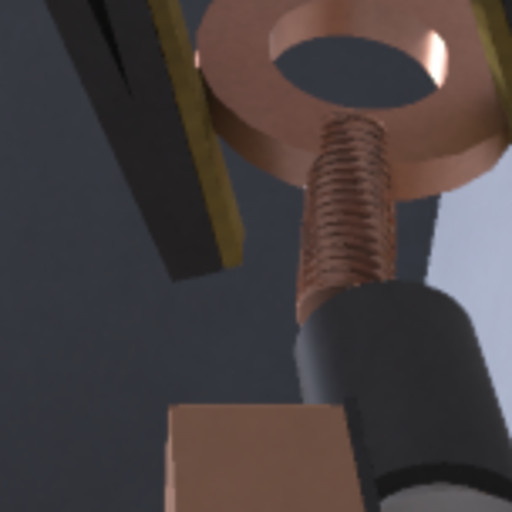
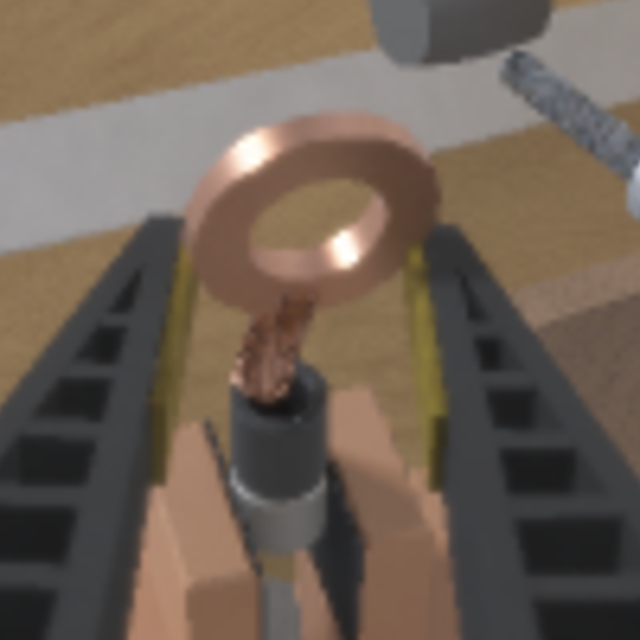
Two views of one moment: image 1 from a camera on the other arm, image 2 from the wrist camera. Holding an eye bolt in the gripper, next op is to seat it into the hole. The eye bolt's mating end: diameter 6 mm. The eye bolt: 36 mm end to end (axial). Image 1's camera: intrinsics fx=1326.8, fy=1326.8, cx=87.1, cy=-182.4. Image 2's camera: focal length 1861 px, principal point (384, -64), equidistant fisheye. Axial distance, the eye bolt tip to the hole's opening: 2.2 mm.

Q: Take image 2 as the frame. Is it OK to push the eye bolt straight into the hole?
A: No. Tilt the eye bolt's back end 12° to the left, pivoting on its leading end. Shift the eye bolt 1.9 mm to the right. Then push it straight in.
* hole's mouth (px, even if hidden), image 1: (383, 341)
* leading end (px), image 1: (344, 319)
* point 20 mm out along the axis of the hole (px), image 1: (327, 119)
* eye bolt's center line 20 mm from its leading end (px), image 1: (353, 102)
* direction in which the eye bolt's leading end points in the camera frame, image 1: [-0.20, 0.46, -0.86]
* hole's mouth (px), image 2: (279, 392)
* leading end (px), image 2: (260, 378)
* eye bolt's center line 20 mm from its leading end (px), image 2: (303, 244)
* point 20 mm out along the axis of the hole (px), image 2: (281, 260)
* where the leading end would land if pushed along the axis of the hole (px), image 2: (261, 392)
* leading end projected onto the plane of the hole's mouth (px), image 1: (351, 348)
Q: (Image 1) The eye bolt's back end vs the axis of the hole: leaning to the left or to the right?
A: right
